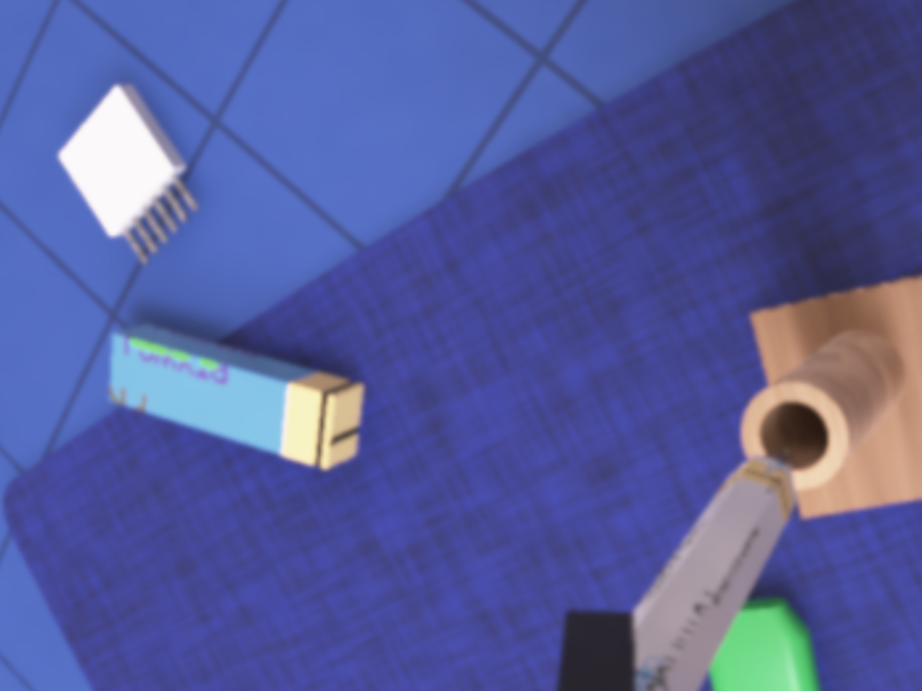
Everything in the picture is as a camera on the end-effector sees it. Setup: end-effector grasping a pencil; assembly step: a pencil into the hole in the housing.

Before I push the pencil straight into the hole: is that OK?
Not yet. Swing the pencil's tail end 6 deg left, pivoting on its leading end. Move the pencil 1 mm left. Then guide it straight in.

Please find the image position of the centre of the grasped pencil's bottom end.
(786,451)

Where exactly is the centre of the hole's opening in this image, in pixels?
(794,436)

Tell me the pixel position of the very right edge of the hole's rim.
(829,440)

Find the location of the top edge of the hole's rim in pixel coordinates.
(795,401)

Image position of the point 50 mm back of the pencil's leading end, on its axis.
(704,584)

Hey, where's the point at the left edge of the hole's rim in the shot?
(759,432)

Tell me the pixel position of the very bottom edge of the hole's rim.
(792,471)

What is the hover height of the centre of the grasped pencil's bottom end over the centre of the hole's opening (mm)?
7 mm

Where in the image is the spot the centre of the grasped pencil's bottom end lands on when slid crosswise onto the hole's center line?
(781,448)

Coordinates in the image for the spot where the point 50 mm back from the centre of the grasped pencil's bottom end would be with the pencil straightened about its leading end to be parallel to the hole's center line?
(654,574)

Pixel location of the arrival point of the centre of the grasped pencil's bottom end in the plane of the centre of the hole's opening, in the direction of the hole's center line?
(798,439)
